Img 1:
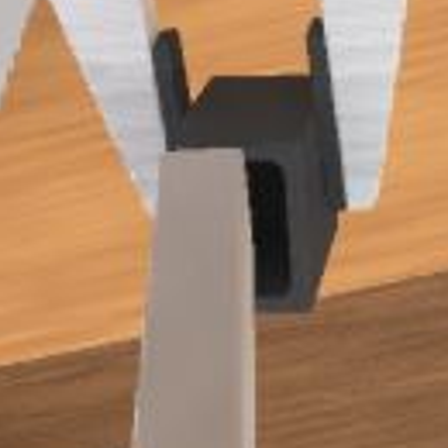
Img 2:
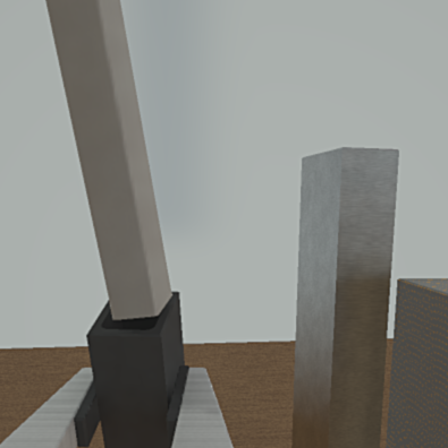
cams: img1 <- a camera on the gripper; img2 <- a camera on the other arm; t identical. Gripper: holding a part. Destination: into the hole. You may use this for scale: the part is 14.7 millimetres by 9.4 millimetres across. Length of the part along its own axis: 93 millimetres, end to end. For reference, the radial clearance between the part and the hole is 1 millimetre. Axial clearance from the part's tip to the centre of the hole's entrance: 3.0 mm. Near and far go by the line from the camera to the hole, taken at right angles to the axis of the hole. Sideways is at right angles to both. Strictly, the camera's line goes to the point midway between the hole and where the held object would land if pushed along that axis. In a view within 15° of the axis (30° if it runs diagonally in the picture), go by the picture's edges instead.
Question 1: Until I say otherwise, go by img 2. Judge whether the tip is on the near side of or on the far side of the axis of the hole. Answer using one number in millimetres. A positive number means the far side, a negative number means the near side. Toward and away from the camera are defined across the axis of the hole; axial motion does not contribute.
-4

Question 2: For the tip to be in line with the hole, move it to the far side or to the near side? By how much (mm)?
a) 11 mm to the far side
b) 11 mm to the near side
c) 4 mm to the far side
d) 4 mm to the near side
c

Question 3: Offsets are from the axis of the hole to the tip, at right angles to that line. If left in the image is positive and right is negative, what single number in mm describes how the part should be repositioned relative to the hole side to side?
+2 mm

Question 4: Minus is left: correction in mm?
-2 mm

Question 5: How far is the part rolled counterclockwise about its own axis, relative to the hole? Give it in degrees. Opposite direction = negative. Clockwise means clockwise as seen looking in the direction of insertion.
0

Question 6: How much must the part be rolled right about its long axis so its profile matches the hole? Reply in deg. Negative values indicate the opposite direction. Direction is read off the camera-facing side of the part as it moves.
0

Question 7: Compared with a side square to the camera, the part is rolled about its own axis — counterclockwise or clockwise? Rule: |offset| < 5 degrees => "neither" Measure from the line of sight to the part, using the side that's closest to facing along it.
Clockwise

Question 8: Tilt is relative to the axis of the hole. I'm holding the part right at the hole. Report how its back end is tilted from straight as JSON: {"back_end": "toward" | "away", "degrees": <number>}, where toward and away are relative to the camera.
{"back_end": "away", "degrees": 11}

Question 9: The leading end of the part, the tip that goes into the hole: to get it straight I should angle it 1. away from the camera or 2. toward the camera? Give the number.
1

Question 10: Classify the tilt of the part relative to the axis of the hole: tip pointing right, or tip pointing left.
Right

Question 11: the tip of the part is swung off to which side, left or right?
right
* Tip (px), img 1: (207, 208)
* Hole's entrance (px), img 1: (239, 230)
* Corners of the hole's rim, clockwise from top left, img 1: (183, 161), (283, 160), (293, 298), (196, 299)
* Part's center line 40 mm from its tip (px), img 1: (199, 398)
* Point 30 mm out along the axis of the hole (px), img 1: (195, 324)
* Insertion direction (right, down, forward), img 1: [0.00, -0.41, 0.91]
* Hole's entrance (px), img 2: (135, 310)
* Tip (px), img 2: (143, 306)
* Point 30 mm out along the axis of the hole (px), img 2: (120, 173)
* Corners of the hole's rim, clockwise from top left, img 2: (120, 293), (169, 294), (153, 330), (98, 328)
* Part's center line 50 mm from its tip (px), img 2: (94, 48)
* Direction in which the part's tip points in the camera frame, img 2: [0.12, 0.94, 0.31]
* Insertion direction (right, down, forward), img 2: [0.01, 0.88, 0.47]
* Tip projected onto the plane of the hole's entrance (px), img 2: (145, 318)
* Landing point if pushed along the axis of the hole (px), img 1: (211, 200)

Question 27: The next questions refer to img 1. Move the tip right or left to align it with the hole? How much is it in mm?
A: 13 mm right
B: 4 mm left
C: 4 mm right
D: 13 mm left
C
